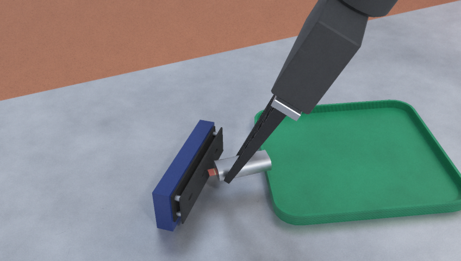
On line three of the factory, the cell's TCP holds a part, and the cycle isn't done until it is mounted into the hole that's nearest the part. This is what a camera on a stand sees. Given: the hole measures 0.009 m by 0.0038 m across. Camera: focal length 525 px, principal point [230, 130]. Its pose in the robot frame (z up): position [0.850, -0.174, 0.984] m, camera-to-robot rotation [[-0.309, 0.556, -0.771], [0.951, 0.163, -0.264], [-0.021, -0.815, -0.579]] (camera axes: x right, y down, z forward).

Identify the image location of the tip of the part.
[208, 172]
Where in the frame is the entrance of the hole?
[203, 173]
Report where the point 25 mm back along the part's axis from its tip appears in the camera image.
[235, 166]
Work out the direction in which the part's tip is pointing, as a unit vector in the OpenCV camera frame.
[-0.96, 0.20, -0.18]
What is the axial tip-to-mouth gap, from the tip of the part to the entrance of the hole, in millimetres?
4 mm
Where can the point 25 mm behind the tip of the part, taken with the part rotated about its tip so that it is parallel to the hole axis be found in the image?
[235, 178]
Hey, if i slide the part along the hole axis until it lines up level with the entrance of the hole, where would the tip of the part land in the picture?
[204, 172]
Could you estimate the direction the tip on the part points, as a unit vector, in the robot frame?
[0.55, -0.83, -0.03]
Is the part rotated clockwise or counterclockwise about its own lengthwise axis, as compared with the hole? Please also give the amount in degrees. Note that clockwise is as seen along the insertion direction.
Hard to tell from this view: probably between 16.0° clockwise and 31.0° counterclockwise. I'd look again from closer, or from another side.
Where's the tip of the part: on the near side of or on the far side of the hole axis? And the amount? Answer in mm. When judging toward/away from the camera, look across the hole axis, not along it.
Can't tell exactly from this view: somewhere between 3 mm to the near side and 10 mm to the far side. I'd look again from closer, or from another side.
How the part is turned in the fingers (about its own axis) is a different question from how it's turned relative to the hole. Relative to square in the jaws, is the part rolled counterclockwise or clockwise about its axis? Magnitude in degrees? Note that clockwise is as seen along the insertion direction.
Hard to tell from this view: somewhere between 9.0° clockwise and 37.0° counterclockwise. A closer look or another angle would help.
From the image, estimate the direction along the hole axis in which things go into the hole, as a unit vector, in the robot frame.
[0.00, -1.00, 0.00]
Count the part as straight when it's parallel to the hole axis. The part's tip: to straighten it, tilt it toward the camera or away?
Away, by 24.8°.
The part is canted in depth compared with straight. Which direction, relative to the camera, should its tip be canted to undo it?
Away from the camera
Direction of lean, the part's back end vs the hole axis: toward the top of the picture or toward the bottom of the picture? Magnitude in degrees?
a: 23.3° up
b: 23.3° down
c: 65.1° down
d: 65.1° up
a
